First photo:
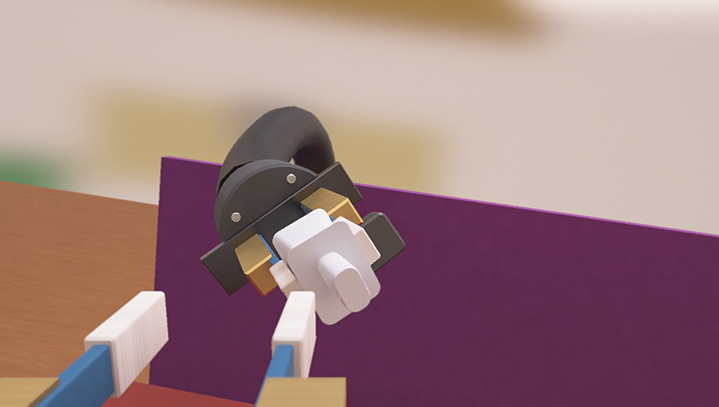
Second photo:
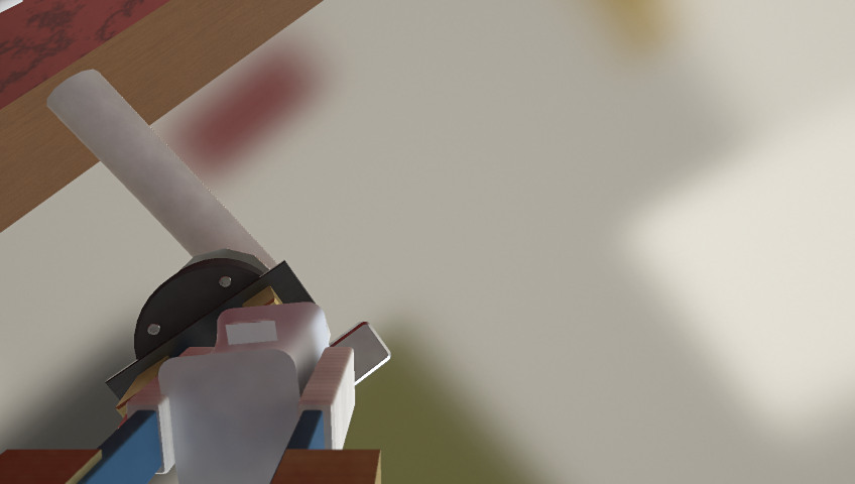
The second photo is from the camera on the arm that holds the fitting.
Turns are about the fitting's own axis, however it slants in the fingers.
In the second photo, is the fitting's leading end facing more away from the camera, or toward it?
Away

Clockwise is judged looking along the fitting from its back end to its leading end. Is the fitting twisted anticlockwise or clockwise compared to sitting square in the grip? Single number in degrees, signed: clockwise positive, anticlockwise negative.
-5

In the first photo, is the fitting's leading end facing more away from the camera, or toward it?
Toward

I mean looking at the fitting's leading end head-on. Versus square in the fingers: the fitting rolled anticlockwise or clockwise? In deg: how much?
5° clockwise
